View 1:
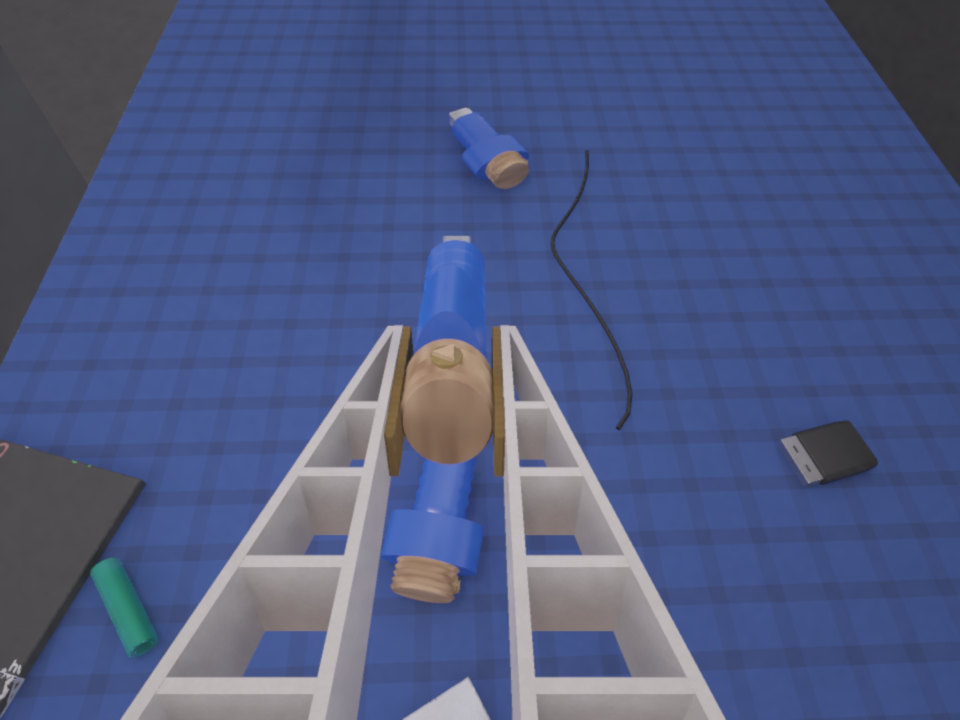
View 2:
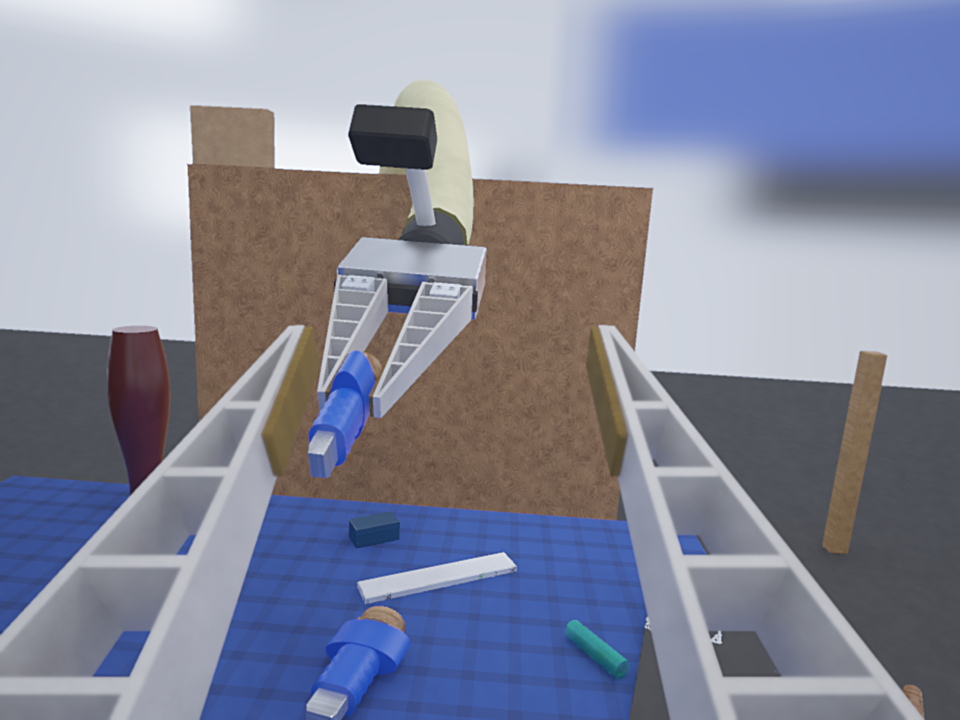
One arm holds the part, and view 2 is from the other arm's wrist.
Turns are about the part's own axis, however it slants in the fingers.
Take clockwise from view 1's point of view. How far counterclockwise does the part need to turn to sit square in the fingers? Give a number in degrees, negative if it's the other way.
0

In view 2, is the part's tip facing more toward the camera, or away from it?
Toward
